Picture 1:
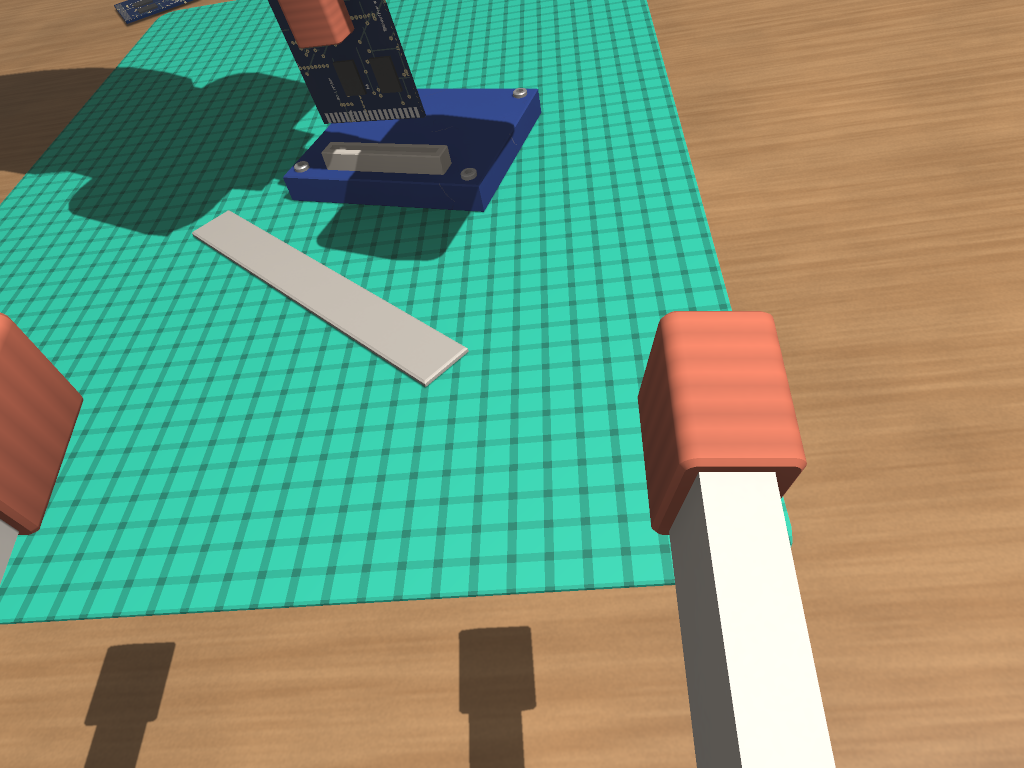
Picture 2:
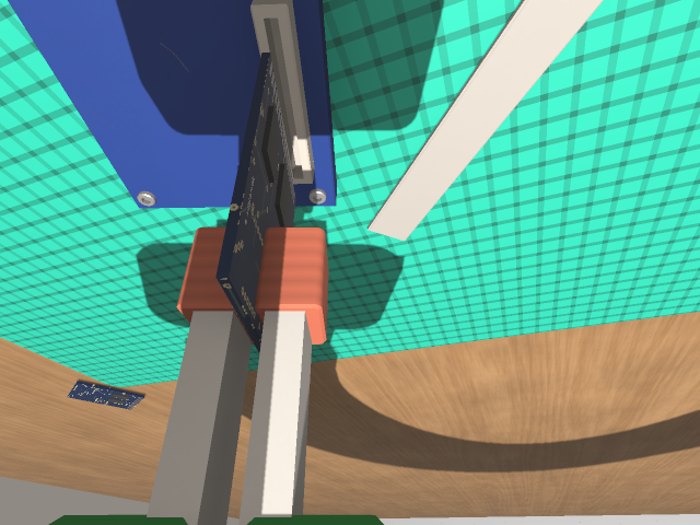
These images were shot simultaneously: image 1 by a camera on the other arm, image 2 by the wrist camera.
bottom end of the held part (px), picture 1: (373, 120)
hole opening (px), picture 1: (382, 148)
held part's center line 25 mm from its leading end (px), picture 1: (344, 47)
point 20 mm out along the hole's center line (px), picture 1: (366, 94)
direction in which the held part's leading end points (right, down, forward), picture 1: [0.25, 0.68, 0.69]
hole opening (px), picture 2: (287, 112)
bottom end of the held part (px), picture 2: (282, 139)
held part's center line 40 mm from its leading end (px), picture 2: (261, 295)
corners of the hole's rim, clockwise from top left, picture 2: (263, 18), (277, 17), (303, 178), (293, 178)
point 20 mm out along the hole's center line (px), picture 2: (276, 164)
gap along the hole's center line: 11 mm
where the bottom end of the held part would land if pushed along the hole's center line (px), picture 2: (287, 112)
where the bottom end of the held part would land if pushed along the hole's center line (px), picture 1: (382, 148)
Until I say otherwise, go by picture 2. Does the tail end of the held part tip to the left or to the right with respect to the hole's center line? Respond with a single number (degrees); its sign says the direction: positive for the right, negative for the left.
3
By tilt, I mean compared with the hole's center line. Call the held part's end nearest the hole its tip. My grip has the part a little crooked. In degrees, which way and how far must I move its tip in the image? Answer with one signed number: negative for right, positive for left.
-3°
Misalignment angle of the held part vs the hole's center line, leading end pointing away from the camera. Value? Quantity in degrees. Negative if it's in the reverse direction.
-5
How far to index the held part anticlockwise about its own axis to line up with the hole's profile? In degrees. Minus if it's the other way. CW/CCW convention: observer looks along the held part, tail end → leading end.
2
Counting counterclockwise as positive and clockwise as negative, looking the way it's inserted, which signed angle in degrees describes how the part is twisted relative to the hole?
-2°
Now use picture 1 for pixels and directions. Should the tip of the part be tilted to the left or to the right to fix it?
The tip should be tilted to the left.
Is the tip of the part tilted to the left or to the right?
The tip is tilted to the right.
